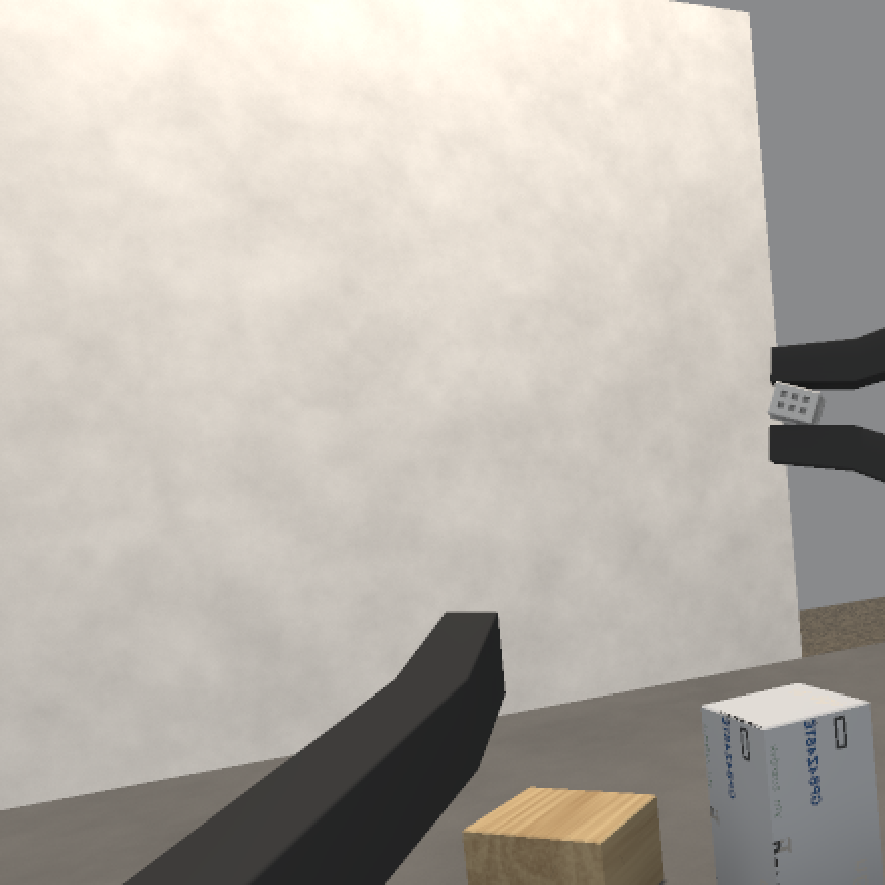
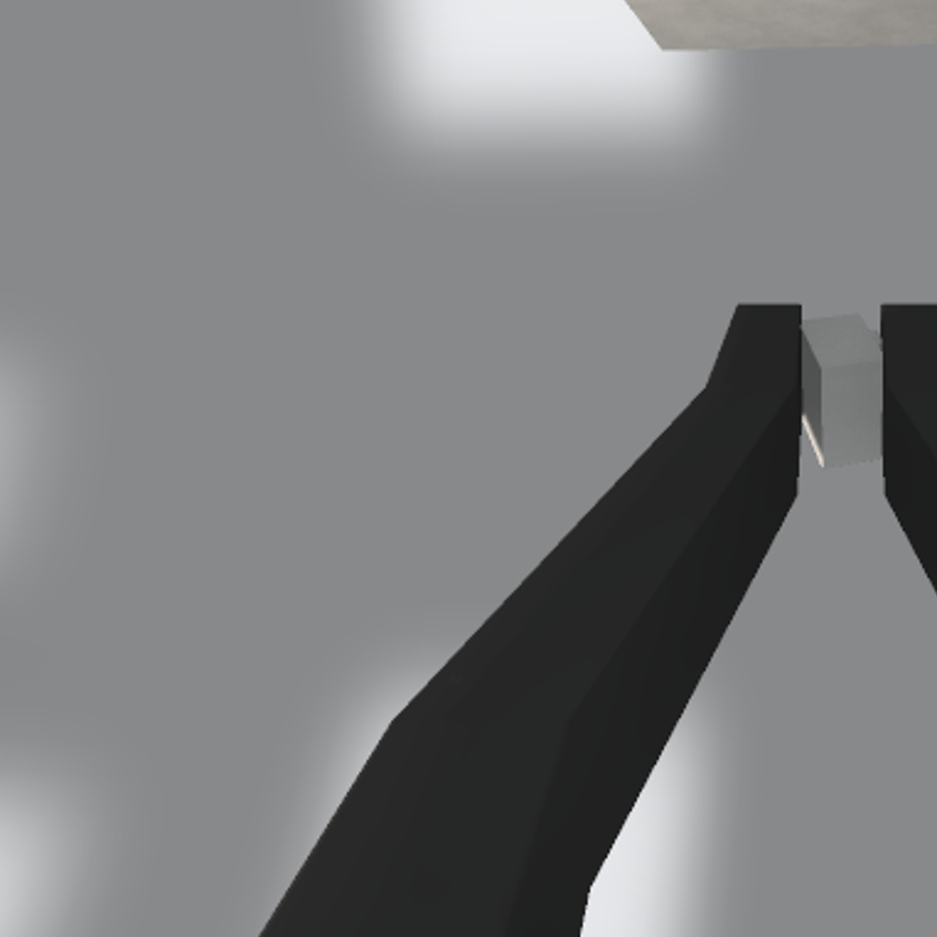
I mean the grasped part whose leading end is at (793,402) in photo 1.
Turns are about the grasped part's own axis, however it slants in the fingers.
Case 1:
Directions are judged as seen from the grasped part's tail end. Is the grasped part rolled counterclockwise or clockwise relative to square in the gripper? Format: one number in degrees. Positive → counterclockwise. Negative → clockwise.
15
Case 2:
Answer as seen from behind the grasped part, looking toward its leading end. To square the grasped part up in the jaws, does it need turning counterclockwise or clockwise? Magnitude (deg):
15° clockwise
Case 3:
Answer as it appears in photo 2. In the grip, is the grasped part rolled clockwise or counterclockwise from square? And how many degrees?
15° counterclockwise
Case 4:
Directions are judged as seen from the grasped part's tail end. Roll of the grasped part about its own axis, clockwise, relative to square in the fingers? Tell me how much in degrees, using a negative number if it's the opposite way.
-15
